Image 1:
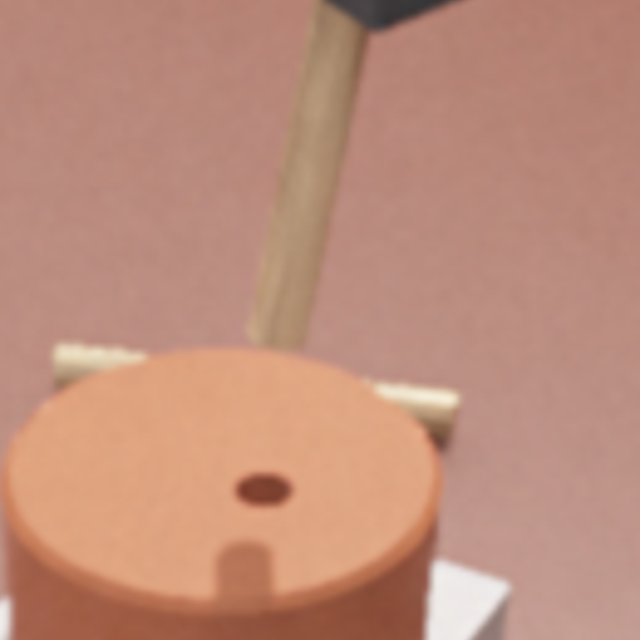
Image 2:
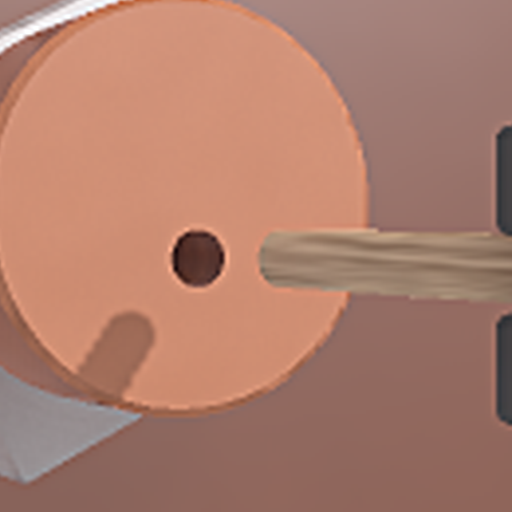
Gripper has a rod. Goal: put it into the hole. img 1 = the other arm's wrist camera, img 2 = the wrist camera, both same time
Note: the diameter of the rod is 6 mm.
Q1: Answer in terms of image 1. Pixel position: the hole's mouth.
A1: (264, 490)
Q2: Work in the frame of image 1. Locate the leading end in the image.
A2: (276, 337)
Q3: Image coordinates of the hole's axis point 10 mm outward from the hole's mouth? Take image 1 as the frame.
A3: (267, 408)
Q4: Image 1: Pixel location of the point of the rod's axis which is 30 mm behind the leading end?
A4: (336, 42)
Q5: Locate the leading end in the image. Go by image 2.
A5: (281, 258)
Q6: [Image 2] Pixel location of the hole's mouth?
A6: (198, 258)
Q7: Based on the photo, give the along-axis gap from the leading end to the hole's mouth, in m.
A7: 0.018 m
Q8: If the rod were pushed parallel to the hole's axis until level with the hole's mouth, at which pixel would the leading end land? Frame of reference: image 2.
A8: (205, 258)
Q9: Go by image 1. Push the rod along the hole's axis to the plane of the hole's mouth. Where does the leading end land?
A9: (271, 487)
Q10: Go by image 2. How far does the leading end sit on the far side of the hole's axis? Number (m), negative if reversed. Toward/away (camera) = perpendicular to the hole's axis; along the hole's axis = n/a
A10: 0.001
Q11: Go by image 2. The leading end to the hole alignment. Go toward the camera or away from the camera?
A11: Toward
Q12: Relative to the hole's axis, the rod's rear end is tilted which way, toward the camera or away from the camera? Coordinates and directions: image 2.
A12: Away
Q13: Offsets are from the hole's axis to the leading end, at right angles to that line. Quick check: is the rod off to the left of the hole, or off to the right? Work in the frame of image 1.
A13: It's off to the right.
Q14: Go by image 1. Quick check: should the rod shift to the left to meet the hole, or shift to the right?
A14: It should shift to the left.
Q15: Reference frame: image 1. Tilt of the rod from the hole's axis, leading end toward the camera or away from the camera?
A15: Toward
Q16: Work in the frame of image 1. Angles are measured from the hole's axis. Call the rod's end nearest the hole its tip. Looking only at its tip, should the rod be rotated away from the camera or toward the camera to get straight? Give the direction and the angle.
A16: Away from the camera, 4°
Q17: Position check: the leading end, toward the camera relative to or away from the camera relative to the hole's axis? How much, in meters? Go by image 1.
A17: Away, 0.001 m
